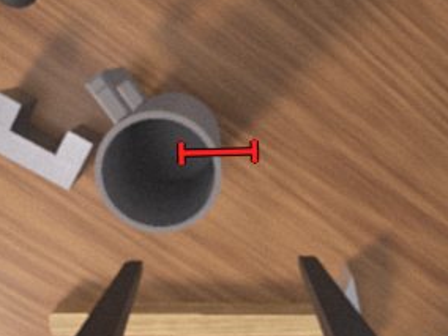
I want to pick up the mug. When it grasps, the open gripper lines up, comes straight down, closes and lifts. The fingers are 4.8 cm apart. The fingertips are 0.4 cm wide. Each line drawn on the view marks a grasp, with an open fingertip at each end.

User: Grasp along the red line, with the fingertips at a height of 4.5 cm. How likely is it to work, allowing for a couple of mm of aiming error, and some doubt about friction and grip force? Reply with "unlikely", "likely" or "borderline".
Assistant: likely
